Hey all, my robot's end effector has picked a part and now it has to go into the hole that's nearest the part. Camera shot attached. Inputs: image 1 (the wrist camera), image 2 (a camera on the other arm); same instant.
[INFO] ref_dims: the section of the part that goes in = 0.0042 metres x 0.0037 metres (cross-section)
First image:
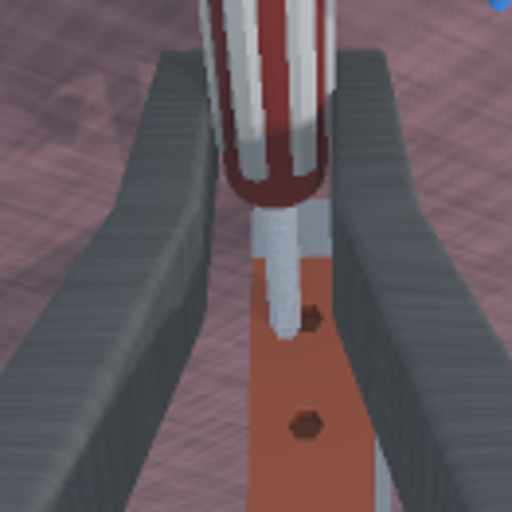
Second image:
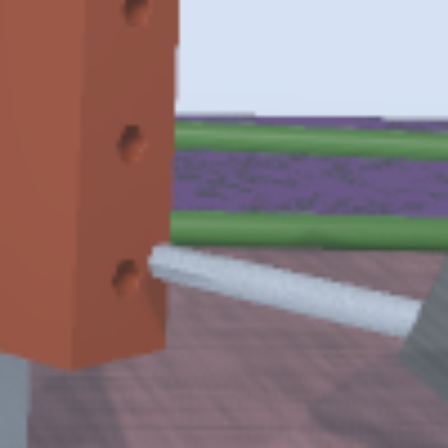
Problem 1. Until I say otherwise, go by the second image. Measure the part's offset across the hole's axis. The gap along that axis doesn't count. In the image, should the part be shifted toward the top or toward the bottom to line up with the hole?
Toward the bottom
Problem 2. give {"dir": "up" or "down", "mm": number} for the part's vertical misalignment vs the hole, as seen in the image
{"dir": "up", "mm": 3.0}
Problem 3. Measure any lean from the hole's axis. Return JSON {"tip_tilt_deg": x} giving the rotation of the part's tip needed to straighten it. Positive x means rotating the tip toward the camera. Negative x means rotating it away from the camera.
{"tip_tilt_deg": 2}
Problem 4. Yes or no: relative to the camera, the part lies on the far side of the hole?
Yes
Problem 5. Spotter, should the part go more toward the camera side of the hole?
Yes
